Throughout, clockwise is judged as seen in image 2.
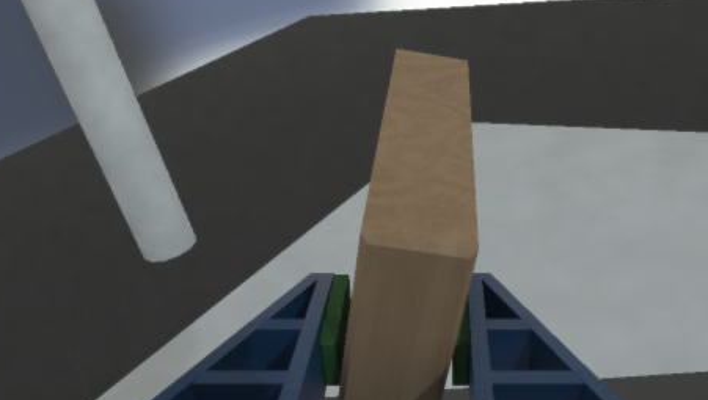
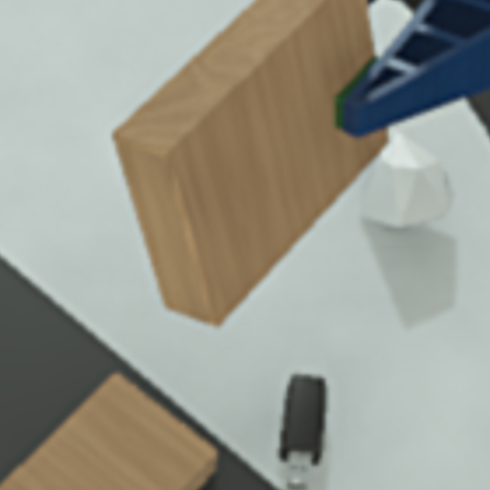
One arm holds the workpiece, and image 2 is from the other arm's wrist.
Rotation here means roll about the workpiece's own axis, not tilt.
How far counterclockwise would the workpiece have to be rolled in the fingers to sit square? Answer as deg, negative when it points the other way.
-10
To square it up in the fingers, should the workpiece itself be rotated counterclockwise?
no
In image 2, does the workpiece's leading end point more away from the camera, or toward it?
toward
